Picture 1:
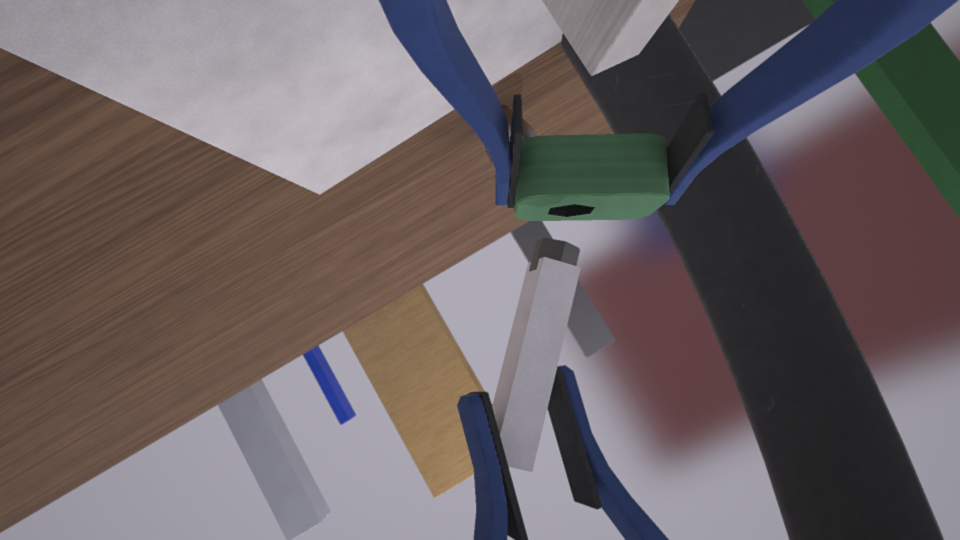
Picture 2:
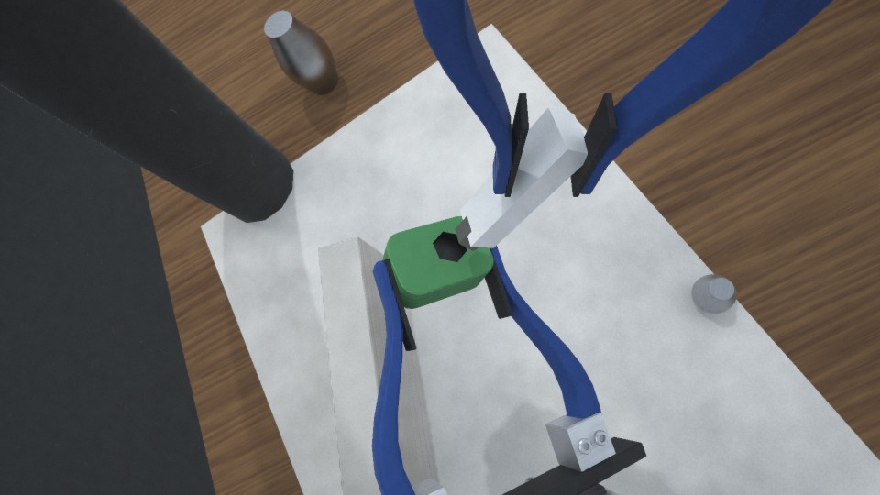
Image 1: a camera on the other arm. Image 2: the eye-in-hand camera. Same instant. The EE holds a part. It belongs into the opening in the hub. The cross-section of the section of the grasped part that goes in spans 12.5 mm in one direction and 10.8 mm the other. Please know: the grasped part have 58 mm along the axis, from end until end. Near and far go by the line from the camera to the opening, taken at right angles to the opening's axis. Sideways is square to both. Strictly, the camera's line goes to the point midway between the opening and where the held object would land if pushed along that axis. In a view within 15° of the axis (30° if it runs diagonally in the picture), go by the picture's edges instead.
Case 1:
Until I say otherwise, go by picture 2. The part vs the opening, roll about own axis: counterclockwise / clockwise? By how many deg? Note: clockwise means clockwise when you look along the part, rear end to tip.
12° clockwise
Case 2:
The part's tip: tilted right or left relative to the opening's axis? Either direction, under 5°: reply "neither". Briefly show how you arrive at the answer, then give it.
Tip at (468, 237)
50 mm back along its center line: (552, 149)
If it were straight, that would be at (518, 154)
The difference has a component of 29.2 px right
At about 3.48 px/mm, that's 29.2 / 3.48 = 8.4 mm
Its rear end leans asin(8.4 / 50) = 10° that way, so its tip points left
=> left
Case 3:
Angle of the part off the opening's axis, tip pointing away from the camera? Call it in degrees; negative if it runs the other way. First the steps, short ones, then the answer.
Tip at (468, 237)
50 mm back along its center line: (552, 149)
If it were straight, that would be at (518, 154)
The difference has a component of 25.2 px away from the camera
At about 2.51 px/mm, that's 25.2 / 2.51 = 10.0 mm
Its rear end leans asin(10.0 / 50) = 12° that way, so its tip points toward the camera
=> -12
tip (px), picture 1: (558, 244)
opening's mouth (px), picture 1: (570, 210)
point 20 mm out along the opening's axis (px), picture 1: (573, 281)
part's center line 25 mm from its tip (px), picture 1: (536, 333)
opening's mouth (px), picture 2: (450, 246)
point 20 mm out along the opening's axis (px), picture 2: (463, 221)
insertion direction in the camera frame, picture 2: [-0.23, 0.45, 0.86]
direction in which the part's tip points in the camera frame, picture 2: [-0.45, 0.50, 0.74]
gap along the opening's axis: 9.9 mm
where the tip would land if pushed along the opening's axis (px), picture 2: (461, 249)
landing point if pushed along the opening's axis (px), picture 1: (557, 208)
